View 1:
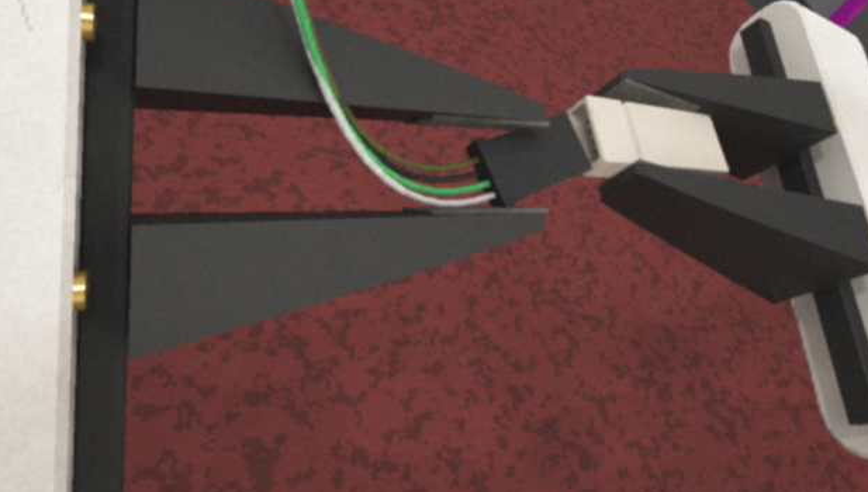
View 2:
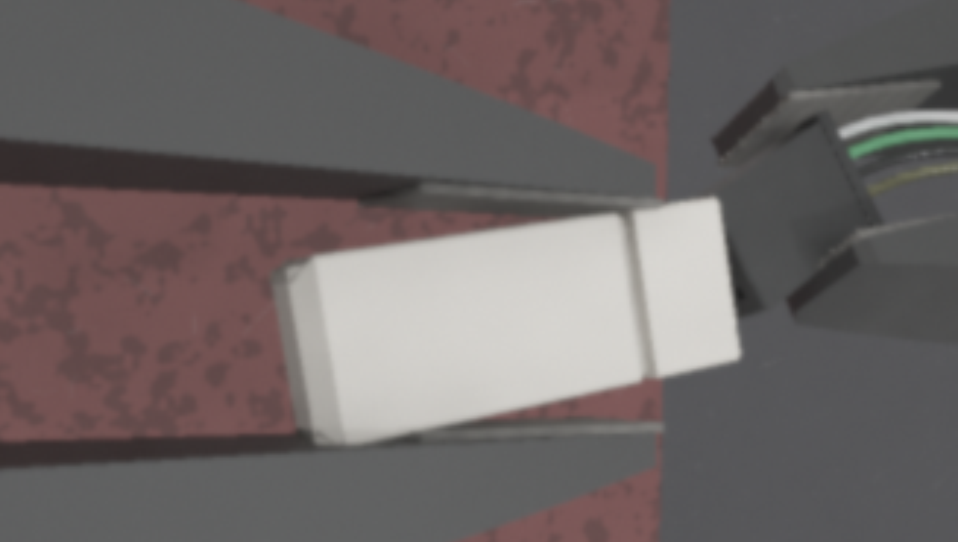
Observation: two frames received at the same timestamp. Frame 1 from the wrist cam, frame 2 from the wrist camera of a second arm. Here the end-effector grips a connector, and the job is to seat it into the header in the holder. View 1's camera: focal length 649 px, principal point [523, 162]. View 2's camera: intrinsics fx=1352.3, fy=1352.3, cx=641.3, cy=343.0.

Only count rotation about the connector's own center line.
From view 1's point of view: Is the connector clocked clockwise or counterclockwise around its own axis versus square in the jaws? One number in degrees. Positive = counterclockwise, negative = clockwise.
16.2

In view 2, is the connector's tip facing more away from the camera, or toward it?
toward

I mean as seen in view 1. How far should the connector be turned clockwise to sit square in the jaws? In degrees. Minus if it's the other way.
16.2

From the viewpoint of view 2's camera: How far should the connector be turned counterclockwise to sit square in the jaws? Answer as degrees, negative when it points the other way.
16.2

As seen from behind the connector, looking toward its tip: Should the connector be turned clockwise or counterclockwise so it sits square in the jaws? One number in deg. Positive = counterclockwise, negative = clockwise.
-16.2
